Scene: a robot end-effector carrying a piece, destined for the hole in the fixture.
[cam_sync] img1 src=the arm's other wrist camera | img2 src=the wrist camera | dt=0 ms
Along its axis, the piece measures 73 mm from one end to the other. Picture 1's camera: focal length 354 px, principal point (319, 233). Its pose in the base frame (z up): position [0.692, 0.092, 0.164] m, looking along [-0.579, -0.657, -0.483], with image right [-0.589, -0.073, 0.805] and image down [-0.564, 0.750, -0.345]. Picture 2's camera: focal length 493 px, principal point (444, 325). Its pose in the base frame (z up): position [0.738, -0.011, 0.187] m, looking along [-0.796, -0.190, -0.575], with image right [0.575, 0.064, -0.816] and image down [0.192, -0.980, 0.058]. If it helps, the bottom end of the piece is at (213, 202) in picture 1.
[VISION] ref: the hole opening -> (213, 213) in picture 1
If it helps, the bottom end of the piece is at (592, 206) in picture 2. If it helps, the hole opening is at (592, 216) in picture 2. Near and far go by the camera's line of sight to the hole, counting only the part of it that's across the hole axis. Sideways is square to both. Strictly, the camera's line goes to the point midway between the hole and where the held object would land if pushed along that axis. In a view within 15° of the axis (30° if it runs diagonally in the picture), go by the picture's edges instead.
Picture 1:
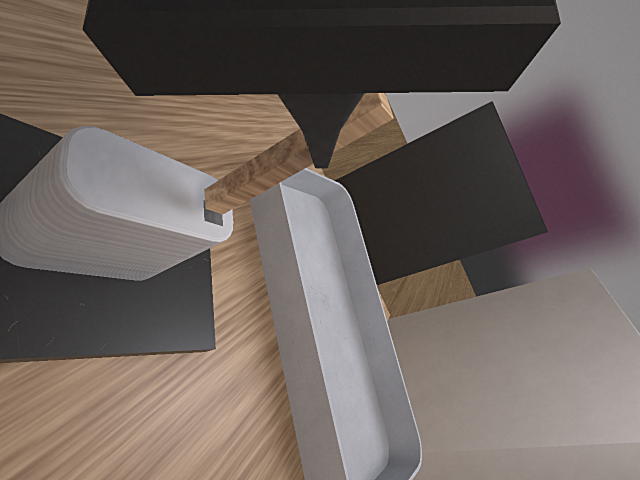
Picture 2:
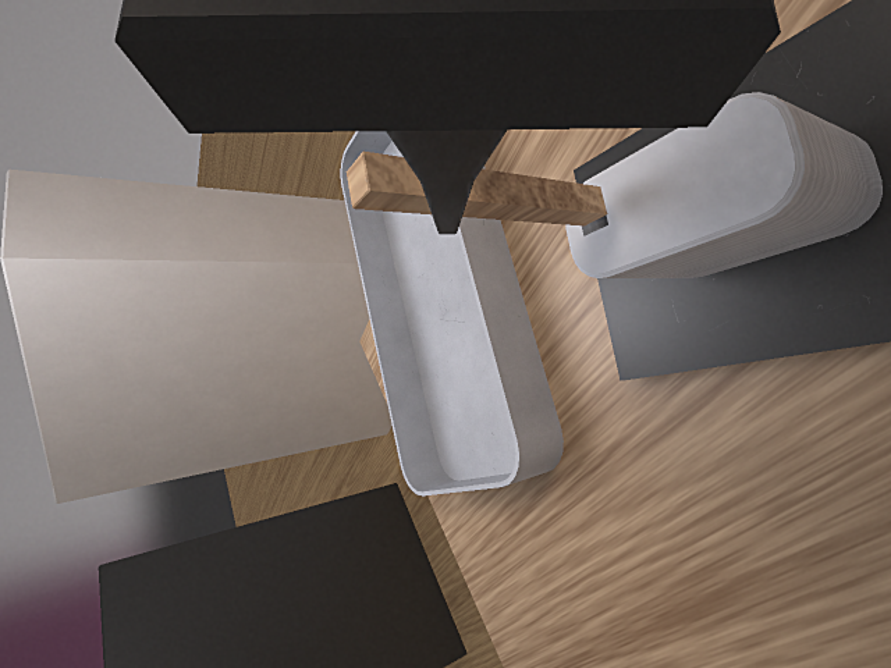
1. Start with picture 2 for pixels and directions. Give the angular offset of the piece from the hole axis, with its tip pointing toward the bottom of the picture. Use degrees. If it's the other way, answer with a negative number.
0
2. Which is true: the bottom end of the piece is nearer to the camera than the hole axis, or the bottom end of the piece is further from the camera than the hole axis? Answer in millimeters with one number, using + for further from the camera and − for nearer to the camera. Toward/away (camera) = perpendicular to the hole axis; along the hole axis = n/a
-5
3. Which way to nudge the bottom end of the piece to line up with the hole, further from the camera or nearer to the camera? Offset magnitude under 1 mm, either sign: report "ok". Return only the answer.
further
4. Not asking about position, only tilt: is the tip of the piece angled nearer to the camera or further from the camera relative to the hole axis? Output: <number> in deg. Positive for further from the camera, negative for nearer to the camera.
0
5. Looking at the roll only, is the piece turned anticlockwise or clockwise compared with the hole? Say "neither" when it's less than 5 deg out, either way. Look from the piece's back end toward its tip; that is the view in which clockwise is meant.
neither
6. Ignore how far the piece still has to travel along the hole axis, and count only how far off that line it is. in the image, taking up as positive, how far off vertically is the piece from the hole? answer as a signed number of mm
+3 mm
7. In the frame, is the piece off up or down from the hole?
up
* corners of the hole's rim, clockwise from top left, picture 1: (203, 199), (221, 206), (223, 226), (204, 220)
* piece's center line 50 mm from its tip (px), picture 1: (319, 138)
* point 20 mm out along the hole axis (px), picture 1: (248, 193)
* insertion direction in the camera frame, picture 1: [-0.80, 0.34, 0.48]
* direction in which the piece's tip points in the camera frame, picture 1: [-0.80, 0.35, 0.48]
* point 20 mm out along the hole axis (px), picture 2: (546, 211)
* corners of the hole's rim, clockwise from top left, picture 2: (577, 207), (601, 195), (608, 225), (583, 236)
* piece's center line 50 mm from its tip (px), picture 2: (449, 190)
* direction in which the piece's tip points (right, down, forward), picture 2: [0.81, -0.07, 0.58]
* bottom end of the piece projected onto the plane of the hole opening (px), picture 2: (608, 208)
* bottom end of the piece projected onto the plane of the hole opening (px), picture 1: (201, 209)
